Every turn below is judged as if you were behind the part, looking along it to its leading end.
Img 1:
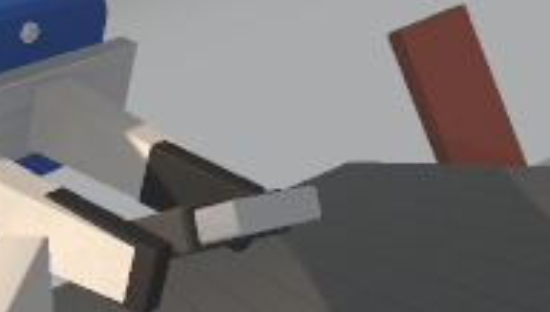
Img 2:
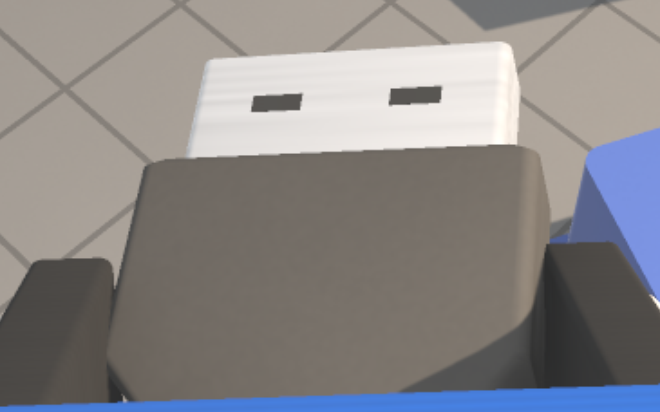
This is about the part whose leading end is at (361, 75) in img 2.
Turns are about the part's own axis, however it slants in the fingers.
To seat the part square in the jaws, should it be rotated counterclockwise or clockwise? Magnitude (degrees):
clockwise, 13 degrees
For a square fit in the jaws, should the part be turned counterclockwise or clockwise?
clockwise
